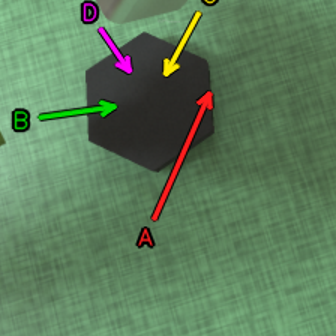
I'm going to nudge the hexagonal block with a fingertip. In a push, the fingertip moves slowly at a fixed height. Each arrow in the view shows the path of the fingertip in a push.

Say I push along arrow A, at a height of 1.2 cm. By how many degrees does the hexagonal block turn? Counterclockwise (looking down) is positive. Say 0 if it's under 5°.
44
